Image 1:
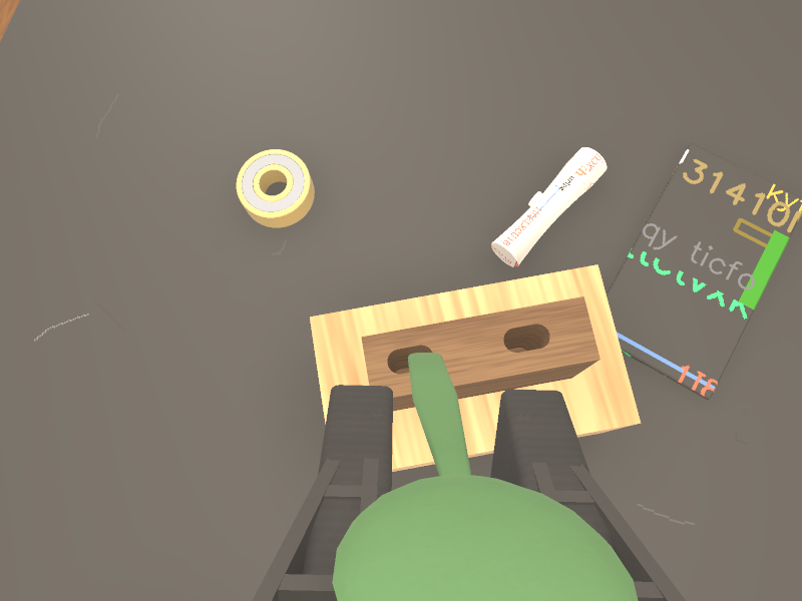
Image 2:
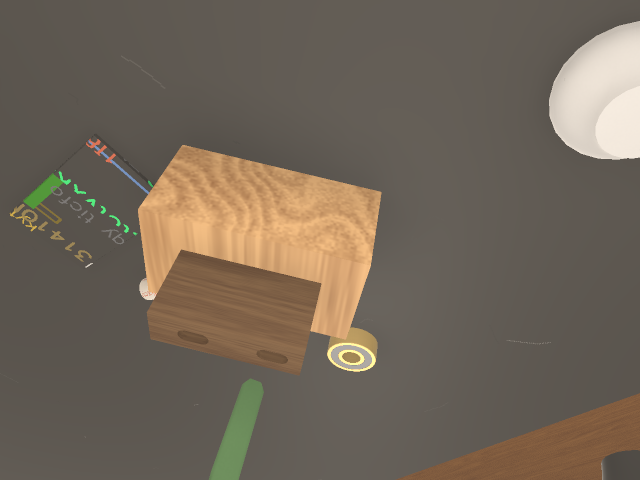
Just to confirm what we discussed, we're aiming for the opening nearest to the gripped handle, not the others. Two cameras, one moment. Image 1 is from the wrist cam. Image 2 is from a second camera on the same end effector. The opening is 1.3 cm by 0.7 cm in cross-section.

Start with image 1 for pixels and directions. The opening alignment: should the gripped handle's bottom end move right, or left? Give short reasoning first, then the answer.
Leading end at (424, 355), opening at (410, 359)
Gap along the axis ≈ 13.6 mm
Pushed straight in, it lands at (424, 364)
Its miss has a component of 13.5 px right
Scale that way ≈ 3.6 px/mm
Offset = 13.5 / 3.6 = 3.8 mm
Answer: Left
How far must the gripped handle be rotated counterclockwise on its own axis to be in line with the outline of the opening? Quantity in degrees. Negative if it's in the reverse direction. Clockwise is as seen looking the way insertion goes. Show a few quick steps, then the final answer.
Across its leading end, its midline runs from (414, 355) to (434, 355)
Matched to the opening, that would run from (414, 357) to (434, 353)
So it's rolled about 10° clockwise
Answer: 10
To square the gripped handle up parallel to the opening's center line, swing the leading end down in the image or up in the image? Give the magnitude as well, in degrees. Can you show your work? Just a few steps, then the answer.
Leading end at (424, 355)
50 mm back along its center line: (437, 406)
If it were straight, that would be at (425, 308)
The difference has a component of 94.9 px down in the image
At about 5.35 px/mm, that's 94.9 / 5.35 = 17.7 mm
Its back end leans asin(17.7 / 50) = 21° that way, so its leading end points up in the image
Answer: Down, 21°
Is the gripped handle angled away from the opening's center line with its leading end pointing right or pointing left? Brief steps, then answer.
Leading end at (424, 355)
50 mm back along its center line: (437, 406)
If it were straight, that would be at (425, 308)
The difference has a component of 11.5 px right
At about 5.43 px/mm, that's 11.5 / 5.43 = 2.1 mm
Its back end leans asin(2.1 / 50) = 2° that way, so its leading end points left
Answer: Left
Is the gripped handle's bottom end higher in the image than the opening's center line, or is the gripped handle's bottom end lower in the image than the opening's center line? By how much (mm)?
Lower, 1.4 mm
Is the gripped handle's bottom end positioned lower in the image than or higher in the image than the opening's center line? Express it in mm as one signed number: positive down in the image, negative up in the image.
1.4
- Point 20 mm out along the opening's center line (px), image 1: (409, 345)
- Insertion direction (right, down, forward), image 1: [0.03, 0.26, 0.97]
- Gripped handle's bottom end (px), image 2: (255, 381)
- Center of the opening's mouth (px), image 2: (272, 356)
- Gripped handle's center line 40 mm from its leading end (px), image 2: (228, 465)
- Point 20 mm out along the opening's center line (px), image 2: (259, 401)
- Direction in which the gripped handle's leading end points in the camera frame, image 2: [0.09, -0.38, 0.92]
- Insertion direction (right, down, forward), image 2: [0.18, -0.67, 0.72]
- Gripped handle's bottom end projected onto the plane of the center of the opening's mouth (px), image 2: (264, 352)
